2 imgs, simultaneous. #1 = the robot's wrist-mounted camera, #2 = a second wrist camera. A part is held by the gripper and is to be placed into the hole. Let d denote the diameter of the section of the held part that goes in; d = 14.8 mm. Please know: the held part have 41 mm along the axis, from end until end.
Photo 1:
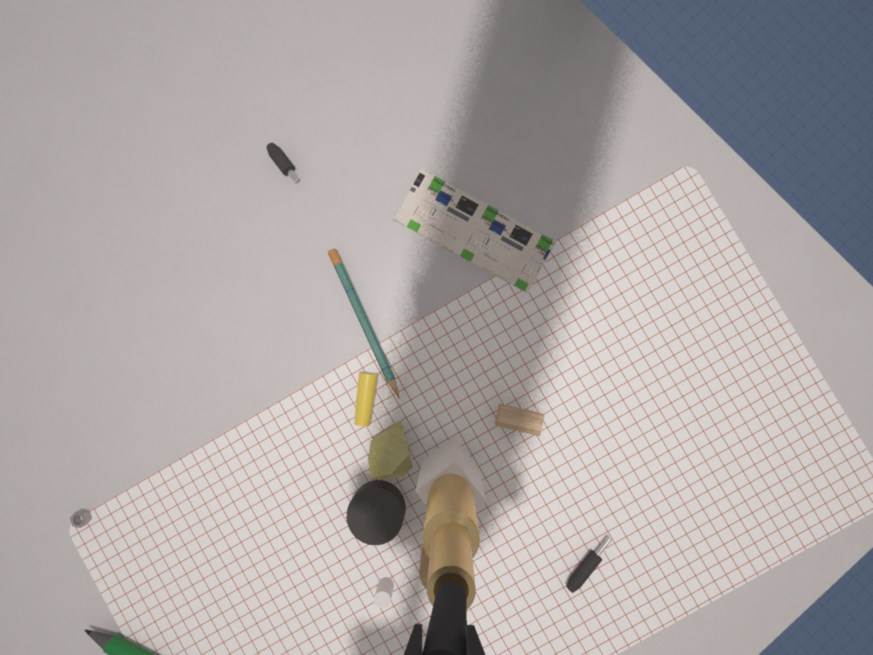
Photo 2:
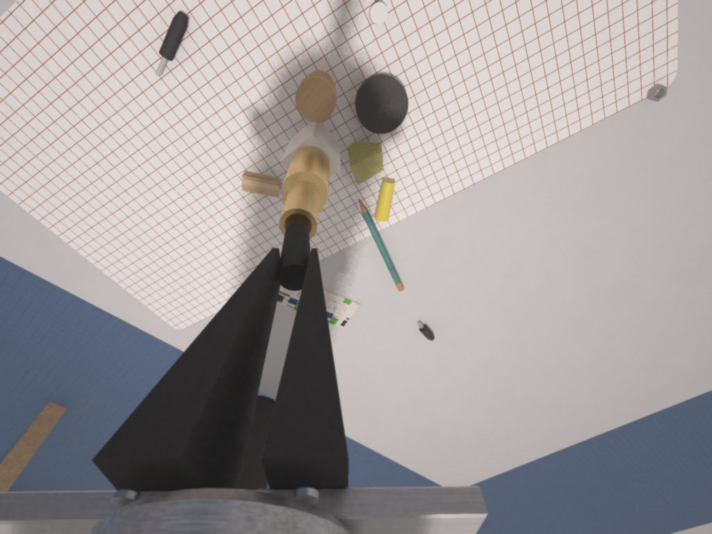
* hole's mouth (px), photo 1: [451, 590]
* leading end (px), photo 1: [451, 597]
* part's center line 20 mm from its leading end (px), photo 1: [447, 629]
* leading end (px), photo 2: [297, 232]
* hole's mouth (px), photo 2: [298, 225]
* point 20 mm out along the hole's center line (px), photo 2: [294, 243]
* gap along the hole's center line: 6.6 mm
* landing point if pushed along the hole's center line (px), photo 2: [298, 227]
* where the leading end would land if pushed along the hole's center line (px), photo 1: [451, 587]

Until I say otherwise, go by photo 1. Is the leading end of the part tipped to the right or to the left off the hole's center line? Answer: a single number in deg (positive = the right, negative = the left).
4.0

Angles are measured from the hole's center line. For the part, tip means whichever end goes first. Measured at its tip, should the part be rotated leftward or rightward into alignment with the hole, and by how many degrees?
Leftward, 4.0°

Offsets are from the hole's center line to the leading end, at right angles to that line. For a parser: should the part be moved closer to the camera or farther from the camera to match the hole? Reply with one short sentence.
It should be moved farther from the camera.
